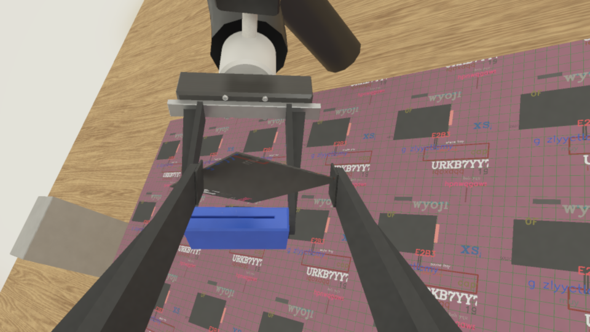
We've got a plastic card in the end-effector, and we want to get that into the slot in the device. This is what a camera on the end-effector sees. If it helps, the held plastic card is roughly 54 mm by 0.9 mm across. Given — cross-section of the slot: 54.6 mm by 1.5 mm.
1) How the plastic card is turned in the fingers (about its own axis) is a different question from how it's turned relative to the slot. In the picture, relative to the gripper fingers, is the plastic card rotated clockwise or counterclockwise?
It's rotated clockwise.

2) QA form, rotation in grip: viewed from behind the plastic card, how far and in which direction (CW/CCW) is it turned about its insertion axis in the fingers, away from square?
4.5° CW

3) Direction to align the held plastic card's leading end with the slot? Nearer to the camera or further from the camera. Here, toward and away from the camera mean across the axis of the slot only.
nearer

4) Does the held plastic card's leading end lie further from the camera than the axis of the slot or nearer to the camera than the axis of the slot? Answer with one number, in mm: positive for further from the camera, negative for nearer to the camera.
6

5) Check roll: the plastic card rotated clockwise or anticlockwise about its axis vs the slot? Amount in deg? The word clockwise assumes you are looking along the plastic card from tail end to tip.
clockwise, 0.7°

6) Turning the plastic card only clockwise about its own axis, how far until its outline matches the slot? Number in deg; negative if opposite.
-0.7

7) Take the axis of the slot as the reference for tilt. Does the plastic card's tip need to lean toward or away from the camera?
It needs to lean toward the camera.

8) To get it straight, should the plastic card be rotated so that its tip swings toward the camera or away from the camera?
Toward the camera

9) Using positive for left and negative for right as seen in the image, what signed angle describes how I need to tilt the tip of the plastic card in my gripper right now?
-25.2°

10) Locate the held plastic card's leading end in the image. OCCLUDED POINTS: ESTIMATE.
(213, 194)

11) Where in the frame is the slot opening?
(232, 217)

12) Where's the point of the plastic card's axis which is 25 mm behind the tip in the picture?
(231, 188)

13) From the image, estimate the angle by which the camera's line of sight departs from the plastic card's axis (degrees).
24.3°

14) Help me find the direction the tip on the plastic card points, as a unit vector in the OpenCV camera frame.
[-0.57, 0.20, 0.80]

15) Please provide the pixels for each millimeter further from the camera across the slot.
1.4

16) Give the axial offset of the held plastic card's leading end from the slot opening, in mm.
24 mm

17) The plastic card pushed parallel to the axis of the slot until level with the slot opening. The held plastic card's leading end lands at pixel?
(217, 211)

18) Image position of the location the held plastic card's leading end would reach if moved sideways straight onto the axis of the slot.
(230, 201)
